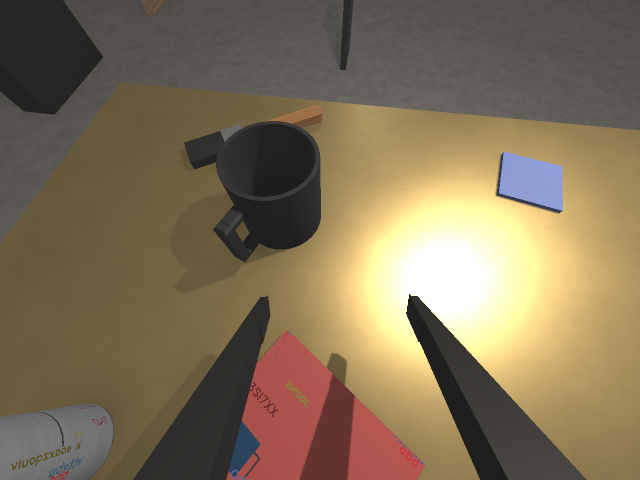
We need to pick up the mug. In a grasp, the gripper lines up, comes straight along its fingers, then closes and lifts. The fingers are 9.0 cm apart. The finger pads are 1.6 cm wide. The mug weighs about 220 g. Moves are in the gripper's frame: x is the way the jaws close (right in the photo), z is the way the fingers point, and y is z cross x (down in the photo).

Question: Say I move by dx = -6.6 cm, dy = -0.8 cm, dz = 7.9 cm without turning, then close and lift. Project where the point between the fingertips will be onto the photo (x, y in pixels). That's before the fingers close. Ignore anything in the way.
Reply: (260, 243)

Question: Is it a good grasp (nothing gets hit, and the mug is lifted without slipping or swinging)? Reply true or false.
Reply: false
